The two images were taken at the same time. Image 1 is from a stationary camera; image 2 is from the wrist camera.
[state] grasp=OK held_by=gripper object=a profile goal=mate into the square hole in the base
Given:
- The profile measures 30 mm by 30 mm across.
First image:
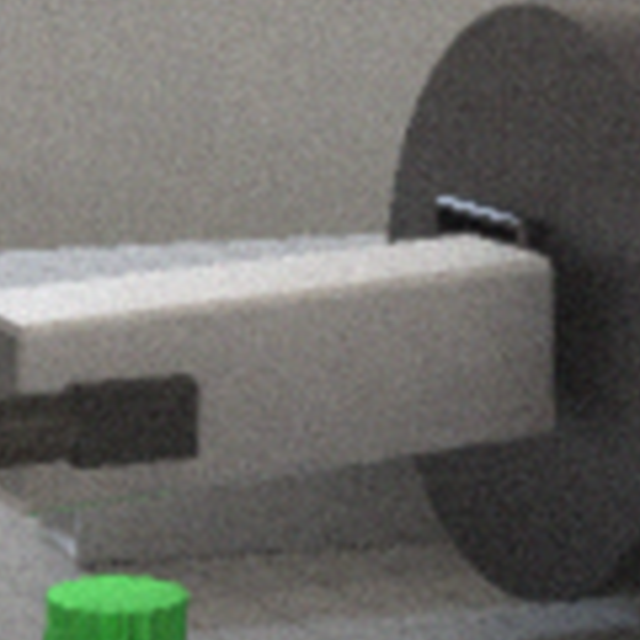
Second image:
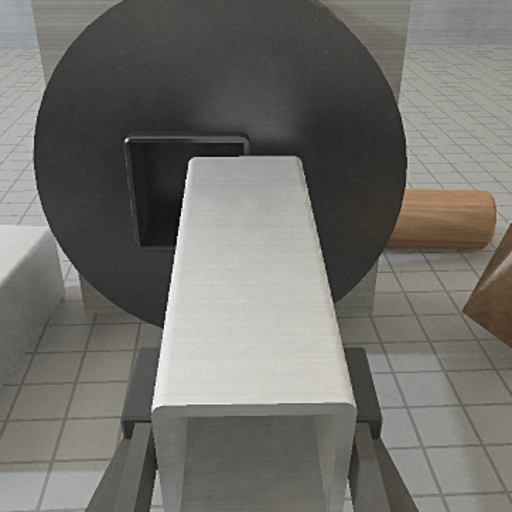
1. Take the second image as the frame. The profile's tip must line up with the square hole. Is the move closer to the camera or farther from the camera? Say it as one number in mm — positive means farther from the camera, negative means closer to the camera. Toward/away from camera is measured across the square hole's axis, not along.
-0.4
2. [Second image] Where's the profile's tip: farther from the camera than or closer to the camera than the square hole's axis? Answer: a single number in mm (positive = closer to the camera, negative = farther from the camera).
-0.4
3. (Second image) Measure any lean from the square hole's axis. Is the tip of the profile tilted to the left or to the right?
The tip is tilted to the left.
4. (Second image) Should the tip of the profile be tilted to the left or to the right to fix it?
The tip should be tilted to the right.
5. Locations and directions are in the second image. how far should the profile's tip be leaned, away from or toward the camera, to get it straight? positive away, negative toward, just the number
+4°
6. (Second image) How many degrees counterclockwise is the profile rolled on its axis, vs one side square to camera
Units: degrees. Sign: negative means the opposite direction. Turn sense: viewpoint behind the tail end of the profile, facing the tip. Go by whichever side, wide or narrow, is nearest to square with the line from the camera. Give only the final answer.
-1
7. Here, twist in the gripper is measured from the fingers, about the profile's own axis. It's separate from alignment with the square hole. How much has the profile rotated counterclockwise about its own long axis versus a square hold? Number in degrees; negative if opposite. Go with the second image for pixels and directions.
0
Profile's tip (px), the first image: (506, 332)
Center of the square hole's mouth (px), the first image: (472, 302)
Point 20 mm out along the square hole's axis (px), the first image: (370, 307)
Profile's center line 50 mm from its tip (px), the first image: (240, 369)
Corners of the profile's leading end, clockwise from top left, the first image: (462, 233), (551, 258), (553, 434), (465, 401)
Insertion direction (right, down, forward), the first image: [0.84, -0.01, 0.54]
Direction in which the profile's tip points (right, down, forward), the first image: [0.83, -0.08, 0.55]
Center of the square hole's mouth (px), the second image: (189, 197)
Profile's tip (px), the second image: (245, 208)
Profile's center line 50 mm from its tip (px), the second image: (248, 314)
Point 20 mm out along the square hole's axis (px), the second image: (182, 227)
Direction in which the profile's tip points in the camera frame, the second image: [-0.02, -0.60, 0.80]
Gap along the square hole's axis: 1.6 mm
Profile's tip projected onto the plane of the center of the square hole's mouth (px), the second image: (245, 206)
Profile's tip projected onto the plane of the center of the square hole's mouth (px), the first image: (515, 331)
